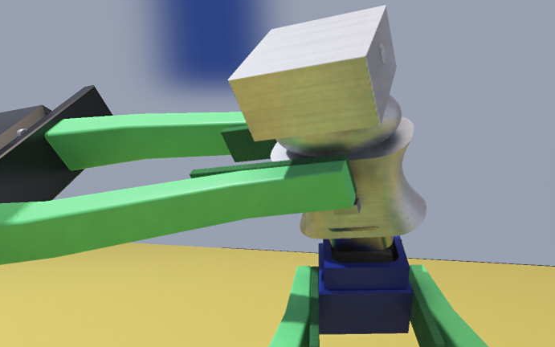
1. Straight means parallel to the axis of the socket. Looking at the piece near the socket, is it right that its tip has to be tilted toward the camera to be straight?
Yes
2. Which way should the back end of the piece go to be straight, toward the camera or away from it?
Away from the camera, by 12°.
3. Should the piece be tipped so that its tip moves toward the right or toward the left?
Its tip should move toward the left.
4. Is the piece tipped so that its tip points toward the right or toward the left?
Its tip points toward the right.
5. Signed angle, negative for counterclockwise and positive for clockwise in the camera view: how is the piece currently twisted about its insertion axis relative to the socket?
16°
